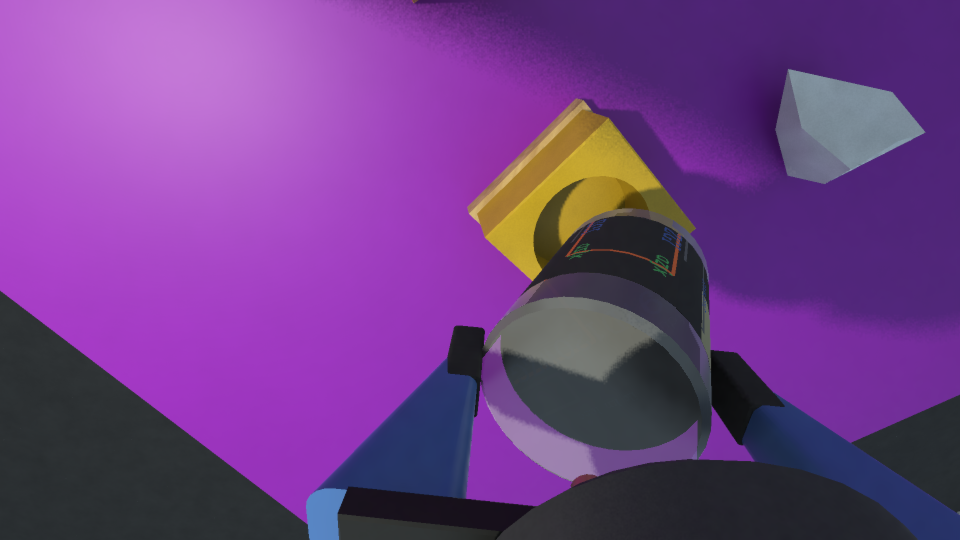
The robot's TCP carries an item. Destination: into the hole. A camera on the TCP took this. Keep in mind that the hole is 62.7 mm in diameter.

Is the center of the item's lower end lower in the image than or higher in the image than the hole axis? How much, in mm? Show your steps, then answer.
Leading end at (629, 275), hole at (592, 235)
Gap along the axis ≈ 45.9 mm
Pushed straight in, it lands at (592, 236)
Its miss has a component of 0.4 px toward the bottom of the picture
Scale that way ≈ 1.8 px/mm
Offset = 0.4 / 1.8 = 0.2 mm
=> lower, 0.2 mm
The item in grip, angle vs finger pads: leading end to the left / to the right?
right
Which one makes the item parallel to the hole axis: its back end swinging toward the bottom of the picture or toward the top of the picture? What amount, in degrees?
down, 2 degrees
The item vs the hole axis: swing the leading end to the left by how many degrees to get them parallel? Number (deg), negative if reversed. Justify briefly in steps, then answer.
Leading end at (629, 275)
50 mm back along its center line: (607, 333)
If it were straight, that would be at (694, 345)
The difference has a component of 77.2 px to the left
At about 2.94 px/mm, that's 77.2 / 2.94 = 26.3 mm
Its back end leans asin(26.3 / 50) = 32° that way, so its leading end points to the right
=> 32
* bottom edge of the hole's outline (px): (585, 288)
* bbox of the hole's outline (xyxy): [533, 176, 650, 288]
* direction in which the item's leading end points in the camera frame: [0.43, -0.37, 0.82]
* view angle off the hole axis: 30 degrees
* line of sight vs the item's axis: 24 degrees
